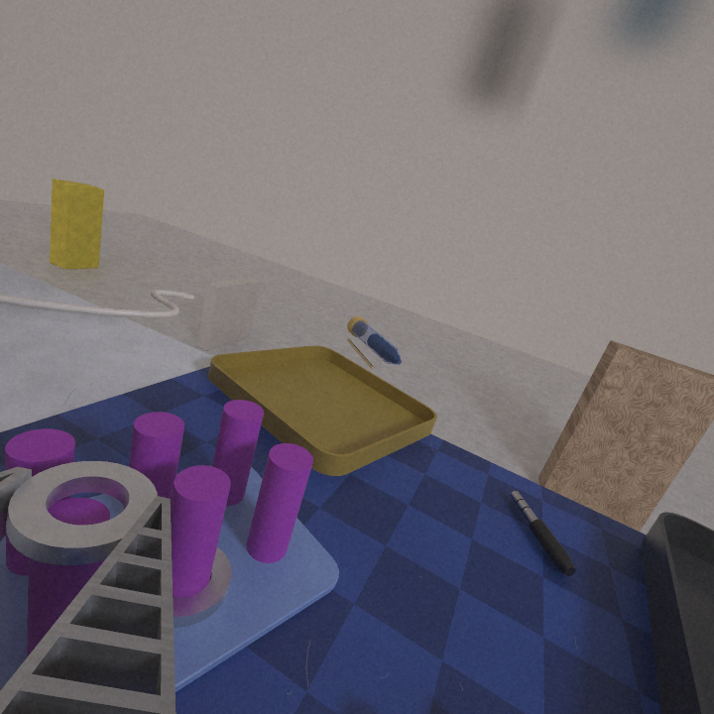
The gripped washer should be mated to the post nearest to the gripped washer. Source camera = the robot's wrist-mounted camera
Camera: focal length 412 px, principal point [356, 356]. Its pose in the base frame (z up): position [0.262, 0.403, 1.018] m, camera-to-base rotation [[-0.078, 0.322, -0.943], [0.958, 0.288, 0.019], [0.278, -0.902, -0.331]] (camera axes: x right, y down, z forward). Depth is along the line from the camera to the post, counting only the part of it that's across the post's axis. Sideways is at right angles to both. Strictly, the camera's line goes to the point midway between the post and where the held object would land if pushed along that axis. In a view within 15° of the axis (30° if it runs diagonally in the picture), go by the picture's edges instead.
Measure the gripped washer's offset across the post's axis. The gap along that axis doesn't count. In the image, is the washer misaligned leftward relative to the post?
No

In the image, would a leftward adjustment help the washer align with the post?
Yes

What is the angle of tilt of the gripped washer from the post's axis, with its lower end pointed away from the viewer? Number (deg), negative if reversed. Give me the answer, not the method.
-0.8

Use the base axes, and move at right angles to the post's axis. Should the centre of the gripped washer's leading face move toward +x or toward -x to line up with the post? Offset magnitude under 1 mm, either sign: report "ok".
ok

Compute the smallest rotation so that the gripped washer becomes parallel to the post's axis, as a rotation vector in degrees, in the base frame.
[3, 3, 0]

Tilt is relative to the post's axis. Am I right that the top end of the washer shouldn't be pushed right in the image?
Yes

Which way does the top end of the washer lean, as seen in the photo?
Right

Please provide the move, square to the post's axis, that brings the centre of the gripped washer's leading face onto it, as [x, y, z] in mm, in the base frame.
[0.3, -4.0, 0.0]

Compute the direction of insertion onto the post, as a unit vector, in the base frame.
[0.00, 0.00, -1.00]

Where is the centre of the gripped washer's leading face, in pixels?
[86, 515]

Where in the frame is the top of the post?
[71, 521]

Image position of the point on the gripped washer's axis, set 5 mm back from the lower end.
[89, 501]

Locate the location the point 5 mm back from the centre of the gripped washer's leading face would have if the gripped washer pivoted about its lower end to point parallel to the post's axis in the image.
[87, 501]

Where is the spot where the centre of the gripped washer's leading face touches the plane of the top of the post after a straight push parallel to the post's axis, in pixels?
[85, 524]

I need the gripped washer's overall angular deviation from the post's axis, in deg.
4.5
